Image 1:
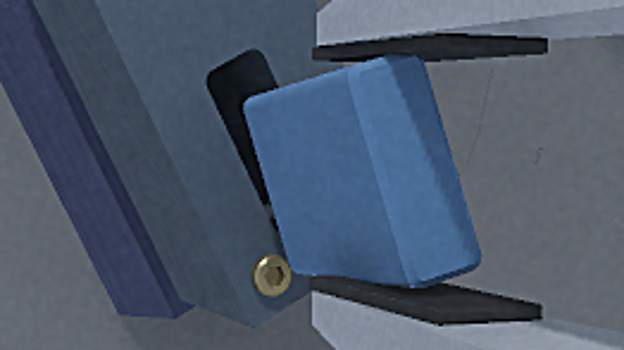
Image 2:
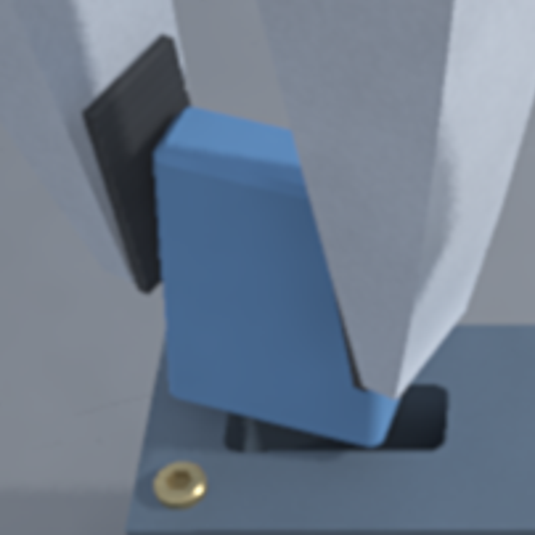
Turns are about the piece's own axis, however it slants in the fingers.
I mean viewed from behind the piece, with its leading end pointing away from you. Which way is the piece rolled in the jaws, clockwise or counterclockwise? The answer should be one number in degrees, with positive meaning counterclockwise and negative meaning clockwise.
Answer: 17
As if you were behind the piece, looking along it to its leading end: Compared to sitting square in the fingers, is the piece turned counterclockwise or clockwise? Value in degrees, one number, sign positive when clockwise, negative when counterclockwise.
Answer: -17
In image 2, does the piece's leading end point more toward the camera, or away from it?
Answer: away
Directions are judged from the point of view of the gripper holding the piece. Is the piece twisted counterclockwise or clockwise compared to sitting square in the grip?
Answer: counterclockwise
